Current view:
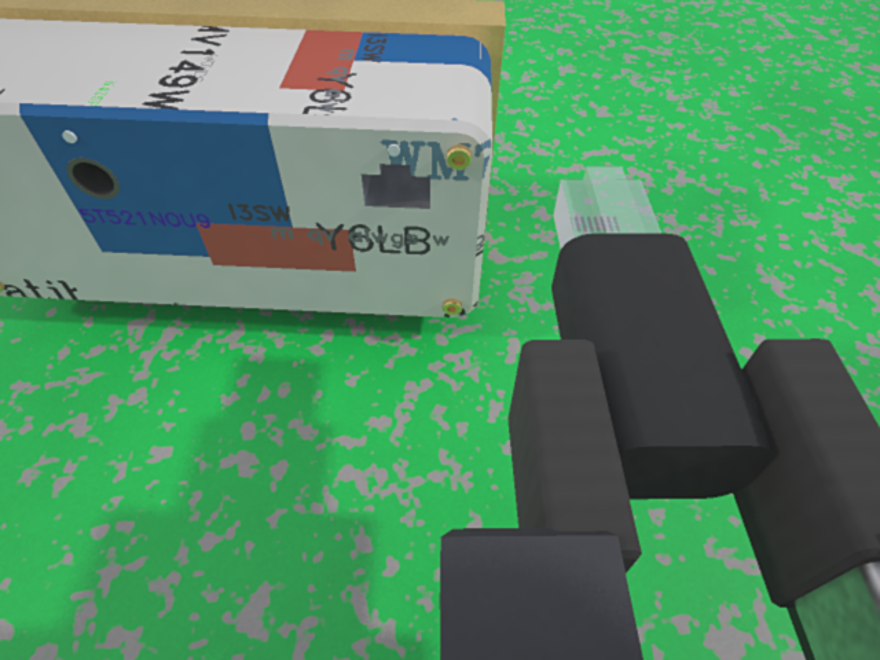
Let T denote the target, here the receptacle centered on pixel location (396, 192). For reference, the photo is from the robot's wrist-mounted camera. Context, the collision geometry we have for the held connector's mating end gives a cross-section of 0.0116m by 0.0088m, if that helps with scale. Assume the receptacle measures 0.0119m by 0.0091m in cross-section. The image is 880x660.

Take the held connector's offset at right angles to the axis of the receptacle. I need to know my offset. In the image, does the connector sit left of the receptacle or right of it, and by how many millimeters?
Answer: Right of it, 32.1 mm
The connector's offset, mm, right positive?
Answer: 32.1 mm
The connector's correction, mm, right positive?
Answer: -32.1 mm
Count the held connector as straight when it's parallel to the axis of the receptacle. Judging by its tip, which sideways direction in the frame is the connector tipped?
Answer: Left
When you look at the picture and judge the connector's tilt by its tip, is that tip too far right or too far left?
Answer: The tip is too far left.
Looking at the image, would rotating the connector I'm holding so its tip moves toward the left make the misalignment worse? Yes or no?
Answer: Yes
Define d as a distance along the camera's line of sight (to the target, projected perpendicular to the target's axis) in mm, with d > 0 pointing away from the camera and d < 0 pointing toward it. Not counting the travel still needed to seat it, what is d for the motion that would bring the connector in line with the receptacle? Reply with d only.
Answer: 6.3
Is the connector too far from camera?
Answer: No
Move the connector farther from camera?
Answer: Yes
